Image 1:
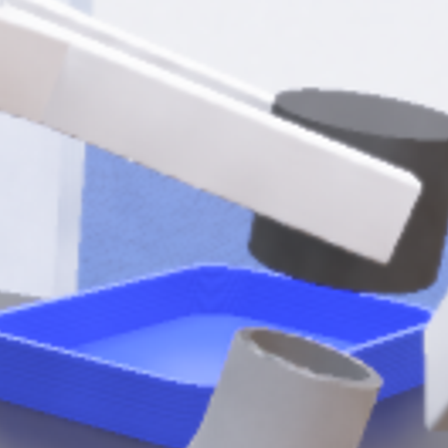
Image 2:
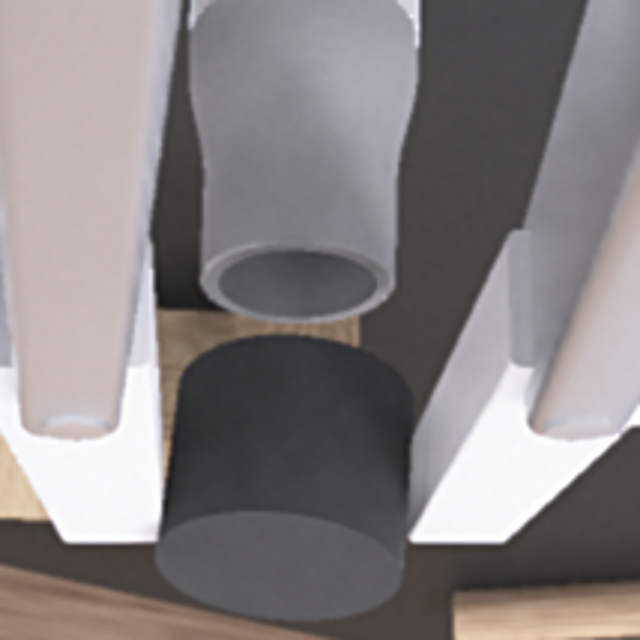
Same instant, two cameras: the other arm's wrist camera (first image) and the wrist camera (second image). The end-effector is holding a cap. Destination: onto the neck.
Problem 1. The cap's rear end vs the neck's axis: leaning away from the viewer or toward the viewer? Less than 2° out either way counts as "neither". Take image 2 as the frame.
Toward
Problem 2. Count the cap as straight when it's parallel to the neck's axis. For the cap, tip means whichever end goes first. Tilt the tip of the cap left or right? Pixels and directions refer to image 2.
Left
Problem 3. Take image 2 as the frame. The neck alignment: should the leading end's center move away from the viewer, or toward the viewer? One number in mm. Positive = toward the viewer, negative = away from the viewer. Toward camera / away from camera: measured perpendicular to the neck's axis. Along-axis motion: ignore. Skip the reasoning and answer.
-0.1
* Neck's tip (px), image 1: (309, 354)
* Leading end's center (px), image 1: (341, 264)
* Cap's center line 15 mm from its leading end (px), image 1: (366, 139)
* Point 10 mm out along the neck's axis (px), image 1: (338, 277)
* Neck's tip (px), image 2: (297, 285)
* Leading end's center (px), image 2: (296, 398)
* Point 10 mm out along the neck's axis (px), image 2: (294, 383)
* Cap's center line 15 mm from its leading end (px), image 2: (280, 539)
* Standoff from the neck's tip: 11.6 mm
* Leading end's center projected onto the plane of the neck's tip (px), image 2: (298, 285)
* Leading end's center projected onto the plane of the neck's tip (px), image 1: (308, 354)
